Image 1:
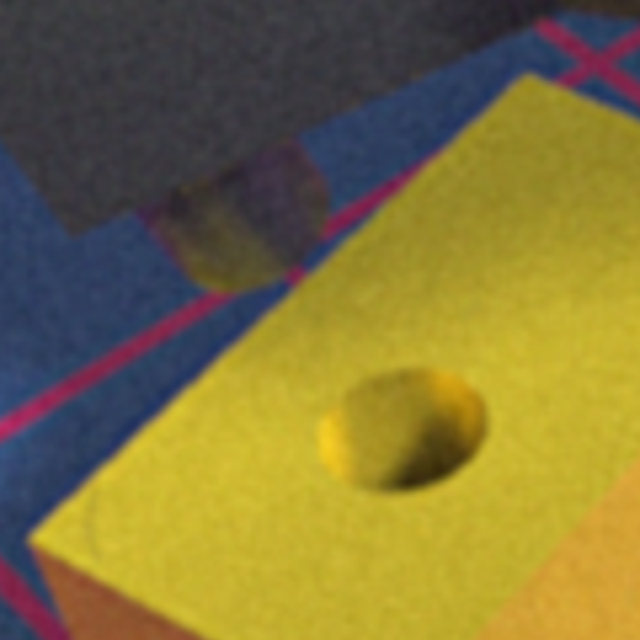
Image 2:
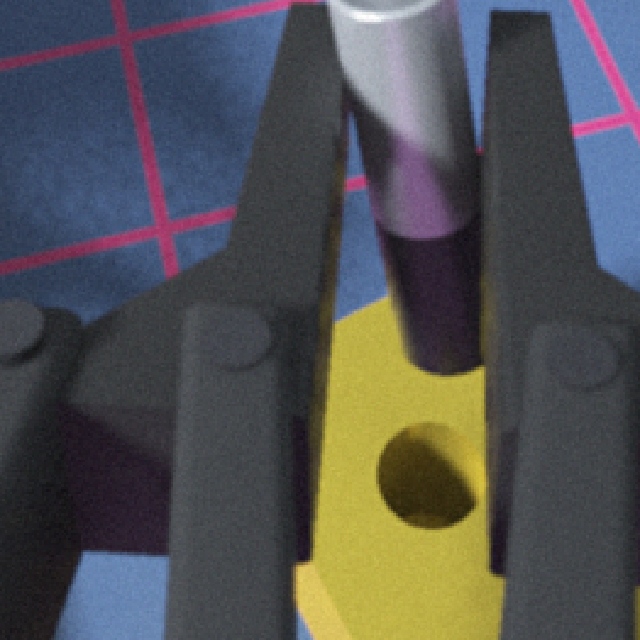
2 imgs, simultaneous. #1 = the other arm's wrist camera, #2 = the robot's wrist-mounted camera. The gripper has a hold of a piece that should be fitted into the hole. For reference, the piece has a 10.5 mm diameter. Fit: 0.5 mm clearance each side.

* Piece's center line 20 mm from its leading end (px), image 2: (425, 188)
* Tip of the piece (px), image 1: (251, 222)
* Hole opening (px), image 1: (404, 429)
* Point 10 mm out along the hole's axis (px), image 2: (432, 435)
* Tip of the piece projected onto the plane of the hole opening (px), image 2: (445, 423)
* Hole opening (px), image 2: (430, 475)
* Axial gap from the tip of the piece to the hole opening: 20.5 mm
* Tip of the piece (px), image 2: (451, 335)
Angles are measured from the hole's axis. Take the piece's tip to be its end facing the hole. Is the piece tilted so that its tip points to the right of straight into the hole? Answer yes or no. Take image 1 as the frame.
yes
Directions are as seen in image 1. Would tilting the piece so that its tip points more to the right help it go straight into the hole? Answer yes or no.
no
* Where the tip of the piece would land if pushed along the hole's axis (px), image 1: (317, 442)
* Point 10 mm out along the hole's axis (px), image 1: (377, 326)
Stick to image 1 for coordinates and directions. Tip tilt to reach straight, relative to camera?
10° toward the camera.
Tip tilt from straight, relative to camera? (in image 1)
10° away from the camera.
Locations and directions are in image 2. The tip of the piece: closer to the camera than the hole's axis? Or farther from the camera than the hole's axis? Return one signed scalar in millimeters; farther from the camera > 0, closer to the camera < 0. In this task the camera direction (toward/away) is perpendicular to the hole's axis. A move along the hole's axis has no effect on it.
5.7
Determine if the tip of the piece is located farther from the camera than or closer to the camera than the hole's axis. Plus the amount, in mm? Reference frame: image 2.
5.7 mm farther
